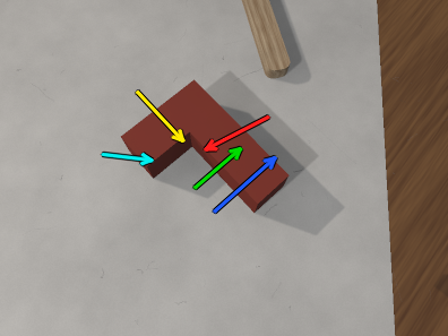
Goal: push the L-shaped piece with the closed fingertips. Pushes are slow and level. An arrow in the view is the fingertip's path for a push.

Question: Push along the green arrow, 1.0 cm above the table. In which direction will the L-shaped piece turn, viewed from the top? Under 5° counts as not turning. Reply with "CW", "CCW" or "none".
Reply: CCW
